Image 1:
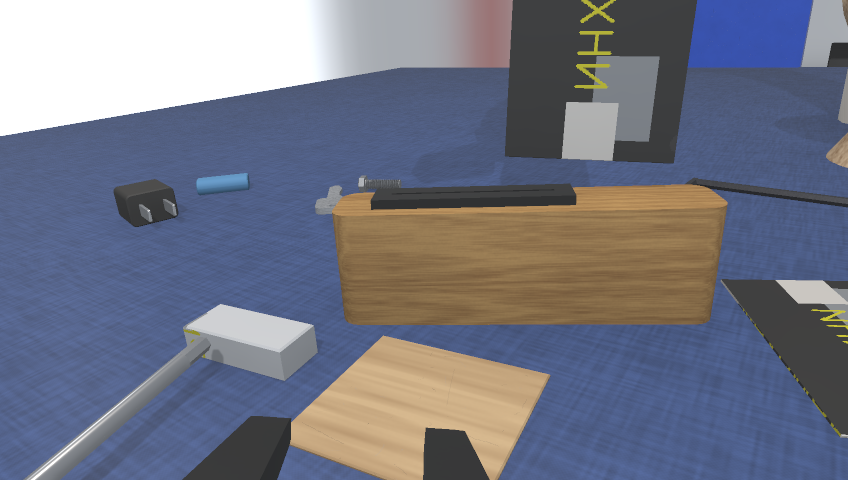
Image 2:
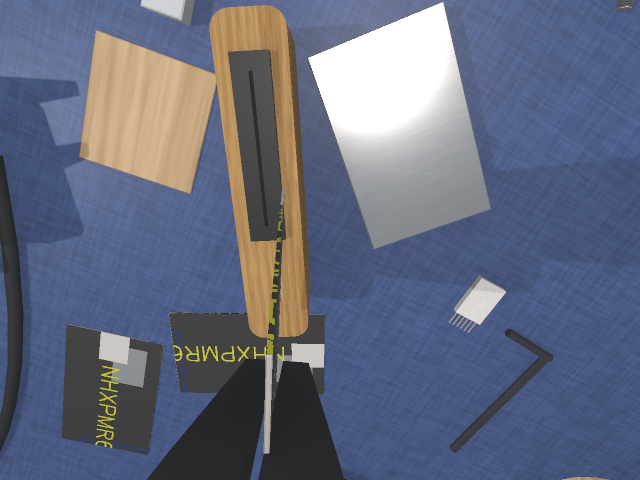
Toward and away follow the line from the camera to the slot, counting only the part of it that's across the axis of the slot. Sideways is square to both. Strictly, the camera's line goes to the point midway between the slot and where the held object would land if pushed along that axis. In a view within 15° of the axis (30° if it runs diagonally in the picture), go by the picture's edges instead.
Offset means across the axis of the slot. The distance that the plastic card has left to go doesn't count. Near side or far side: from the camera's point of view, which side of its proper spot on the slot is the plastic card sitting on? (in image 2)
Far side
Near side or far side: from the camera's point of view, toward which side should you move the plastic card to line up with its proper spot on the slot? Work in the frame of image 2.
Near side
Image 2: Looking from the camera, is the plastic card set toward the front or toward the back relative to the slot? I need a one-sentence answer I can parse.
It is set toward the back.
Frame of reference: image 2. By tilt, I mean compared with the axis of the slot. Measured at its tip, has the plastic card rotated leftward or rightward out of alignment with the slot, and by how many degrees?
Leftward, 5°
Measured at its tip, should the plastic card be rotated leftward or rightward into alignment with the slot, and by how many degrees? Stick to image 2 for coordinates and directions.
Rightward, 5°
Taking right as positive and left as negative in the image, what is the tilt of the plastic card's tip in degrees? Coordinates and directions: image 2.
-5°
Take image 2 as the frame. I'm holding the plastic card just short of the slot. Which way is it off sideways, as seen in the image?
Right.
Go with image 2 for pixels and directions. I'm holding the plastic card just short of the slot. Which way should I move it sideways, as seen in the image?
Left.
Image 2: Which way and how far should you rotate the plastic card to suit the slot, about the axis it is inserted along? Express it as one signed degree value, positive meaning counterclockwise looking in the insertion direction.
+7°
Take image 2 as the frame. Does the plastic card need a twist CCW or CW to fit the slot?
It needs a 7° twist CCW.
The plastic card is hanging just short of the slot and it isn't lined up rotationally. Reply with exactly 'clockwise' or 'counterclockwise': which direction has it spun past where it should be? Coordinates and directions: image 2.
clockwise
